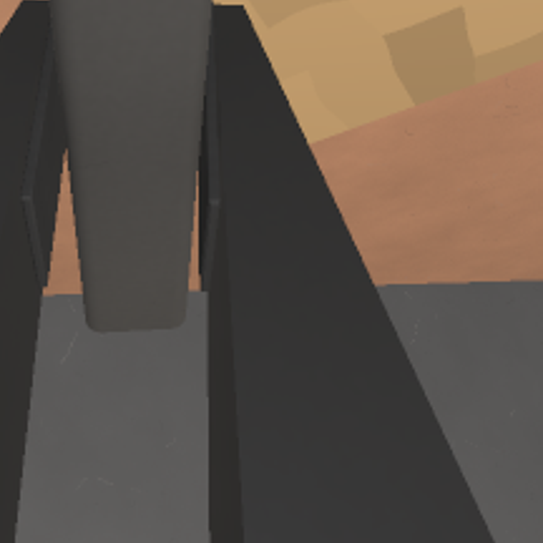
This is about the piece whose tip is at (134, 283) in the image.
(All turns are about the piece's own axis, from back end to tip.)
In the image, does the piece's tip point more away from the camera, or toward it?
Away
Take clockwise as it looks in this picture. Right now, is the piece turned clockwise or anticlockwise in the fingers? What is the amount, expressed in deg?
Anticlockwise, 5 degrees
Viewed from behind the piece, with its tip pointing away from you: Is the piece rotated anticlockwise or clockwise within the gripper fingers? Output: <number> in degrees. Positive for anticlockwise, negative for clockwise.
+5
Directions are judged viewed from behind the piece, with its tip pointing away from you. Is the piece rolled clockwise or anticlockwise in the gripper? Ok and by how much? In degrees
Anticlockwise, 5 degrees
